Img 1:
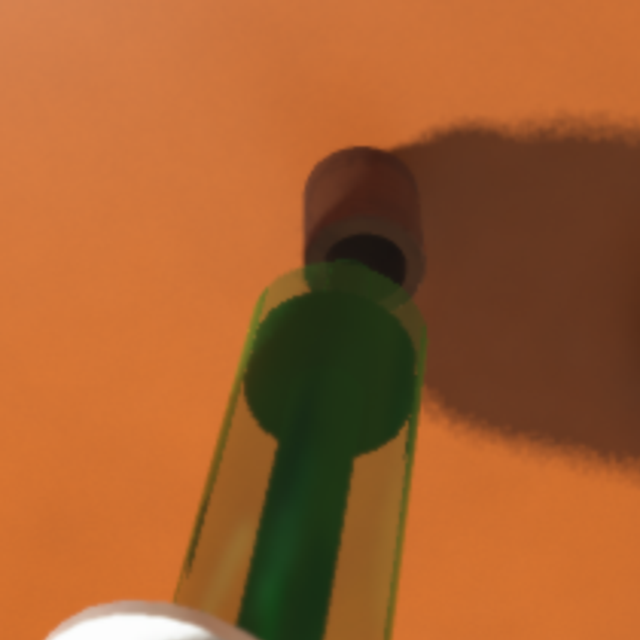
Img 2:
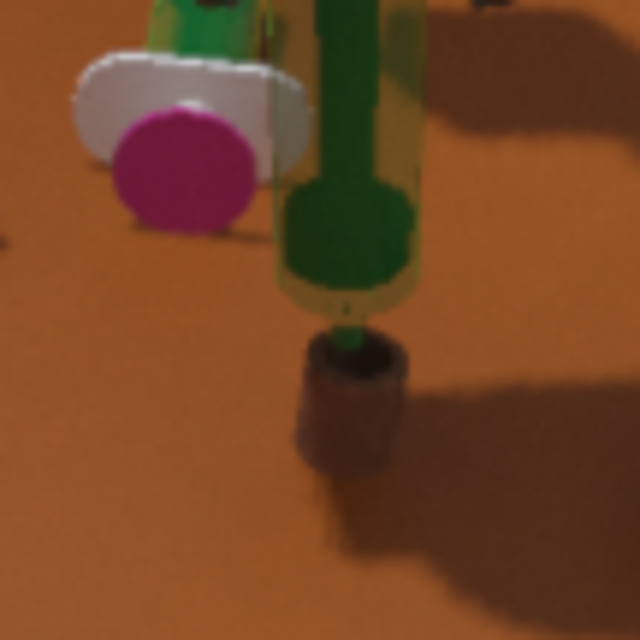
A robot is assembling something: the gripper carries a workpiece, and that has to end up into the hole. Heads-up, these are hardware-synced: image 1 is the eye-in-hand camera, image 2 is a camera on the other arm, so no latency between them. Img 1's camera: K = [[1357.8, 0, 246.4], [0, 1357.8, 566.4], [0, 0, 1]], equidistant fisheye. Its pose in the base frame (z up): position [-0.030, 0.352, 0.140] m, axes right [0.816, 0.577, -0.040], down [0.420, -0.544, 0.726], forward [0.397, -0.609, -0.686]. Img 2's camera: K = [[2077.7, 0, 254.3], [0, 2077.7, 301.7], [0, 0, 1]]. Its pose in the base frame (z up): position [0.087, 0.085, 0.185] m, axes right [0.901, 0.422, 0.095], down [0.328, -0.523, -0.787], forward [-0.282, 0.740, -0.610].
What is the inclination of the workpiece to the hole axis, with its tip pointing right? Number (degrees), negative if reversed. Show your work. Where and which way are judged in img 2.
Tip at (347, 339)
30 mm back along its center line: (347, 150)
If it were straight, that would be at (377, 146)
The difference has a component of 29.4 px left
At about 8.28 px/mm, that's 29.4 / 8.28 = 3.6 mm
Its back end leans asin(3.6 / 30) = 7° that way, so its tip points right
=> 7
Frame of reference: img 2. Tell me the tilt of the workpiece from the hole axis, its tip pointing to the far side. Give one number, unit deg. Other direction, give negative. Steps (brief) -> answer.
If it were straight, the workpiece would be seen about 52° from end-on
It's seen about 49° from end-on
Its back end leans 52 - 49 = 3° to the near side, so its tip points to the far side
=> 3
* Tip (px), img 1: (350, 275)
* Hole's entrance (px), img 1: (364, 269)
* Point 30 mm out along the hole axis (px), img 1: (373, 449)
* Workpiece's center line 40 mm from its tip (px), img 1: (299, 536)
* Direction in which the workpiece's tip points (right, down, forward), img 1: [0.17, -0.72, 0.67]
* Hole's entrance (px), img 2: (358, 355)
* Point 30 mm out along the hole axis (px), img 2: (389, 165)
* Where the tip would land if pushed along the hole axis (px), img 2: (345, 352)
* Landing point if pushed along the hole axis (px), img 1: (349, 263)
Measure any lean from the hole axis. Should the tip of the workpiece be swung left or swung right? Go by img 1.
It should be swung left.
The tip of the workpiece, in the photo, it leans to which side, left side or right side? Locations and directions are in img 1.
right
